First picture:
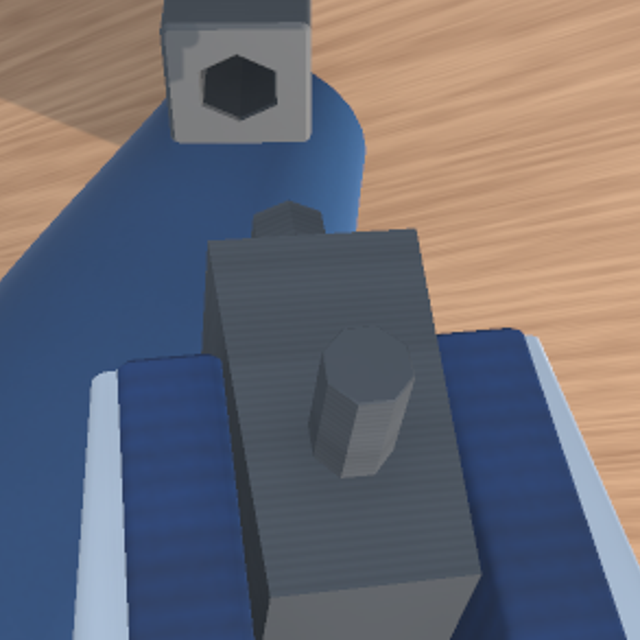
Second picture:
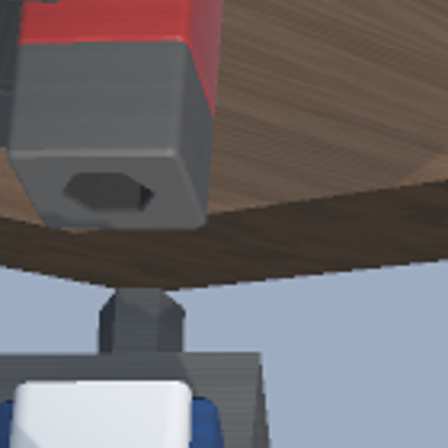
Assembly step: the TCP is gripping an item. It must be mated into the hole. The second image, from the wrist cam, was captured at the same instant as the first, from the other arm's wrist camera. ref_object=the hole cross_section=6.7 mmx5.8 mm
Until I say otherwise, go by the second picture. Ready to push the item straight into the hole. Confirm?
No. Tilt the item's tail end 9° away from the viewer, pivoting on its leading end. Roll it 5° anticlockwise, as seen from its tail end. Shift the item 3 mm to the left and 5 mm away from the viewer. Then slide it straight in.
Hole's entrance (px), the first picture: (238, 88)
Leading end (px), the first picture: (285, 224)
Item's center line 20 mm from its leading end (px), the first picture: (329, 469)
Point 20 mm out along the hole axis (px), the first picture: (227, 283)
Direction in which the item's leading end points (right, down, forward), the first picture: [-0.14, -0.71, 0.69]
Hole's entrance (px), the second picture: (108, 194)
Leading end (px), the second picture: (142, 307)
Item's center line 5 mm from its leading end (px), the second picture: (139, 369)
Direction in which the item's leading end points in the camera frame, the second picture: [0.00, -0.91, 0.42]
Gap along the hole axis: 11 mm
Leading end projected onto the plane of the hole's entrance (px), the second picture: (154, 168)
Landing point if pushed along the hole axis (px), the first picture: (285, 127)
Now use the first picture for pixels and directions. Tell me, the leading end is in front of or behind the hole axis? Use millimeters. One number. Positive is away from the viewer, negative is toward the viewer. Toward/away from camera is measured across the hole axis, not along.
+4
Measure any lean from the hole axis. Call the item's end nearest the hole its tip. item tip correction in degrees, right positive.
8
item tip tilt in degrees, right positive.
-8
